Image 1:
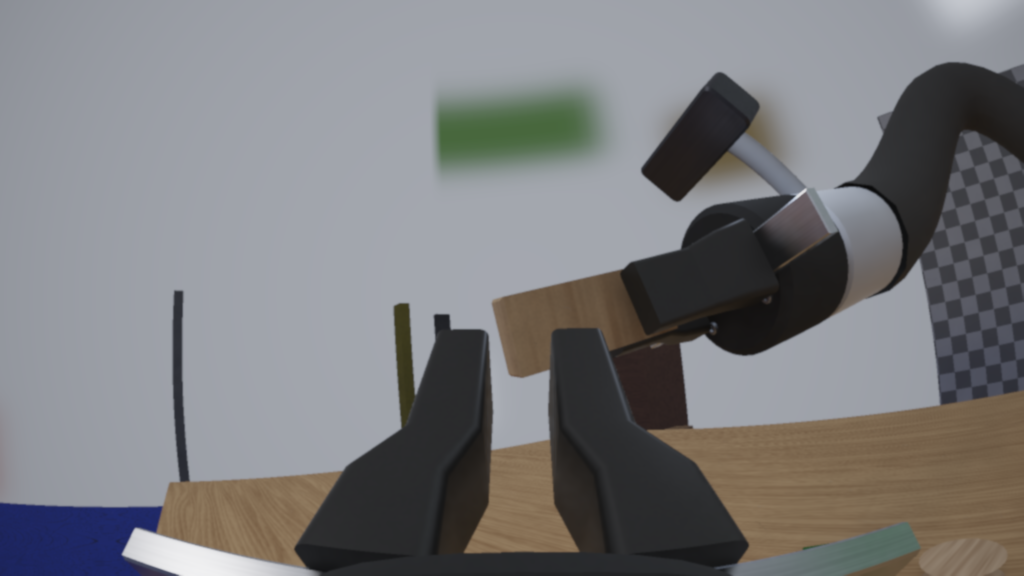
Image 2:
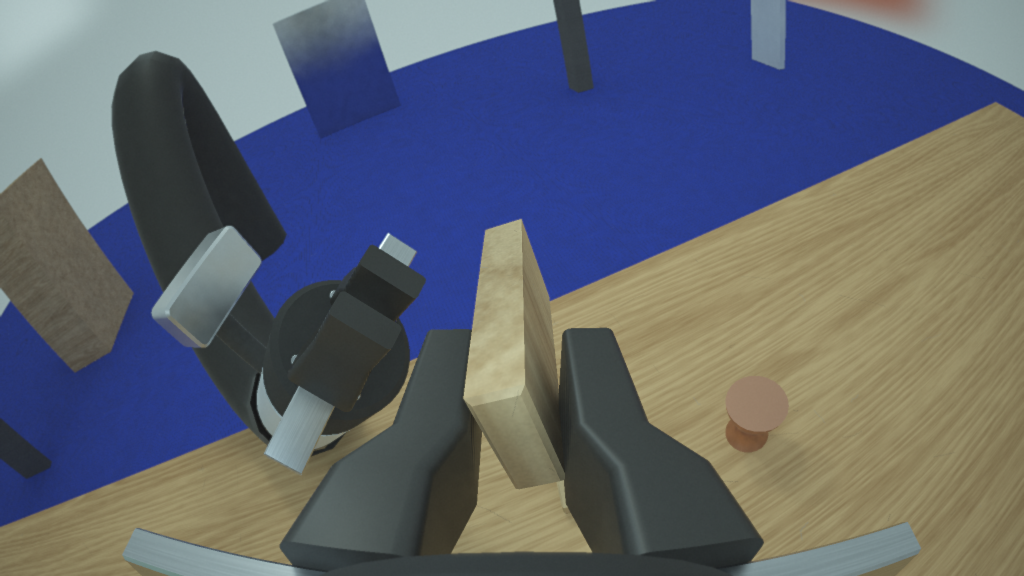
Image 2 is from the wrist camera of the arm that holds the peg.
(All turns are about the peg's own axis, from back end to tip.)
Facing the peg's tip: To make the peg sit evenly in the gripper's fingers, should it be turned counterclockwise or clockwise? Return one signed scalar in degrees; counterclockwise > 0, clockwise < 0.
+18

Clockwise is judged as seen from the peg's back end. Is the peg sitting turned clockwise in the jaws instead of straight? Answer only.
no
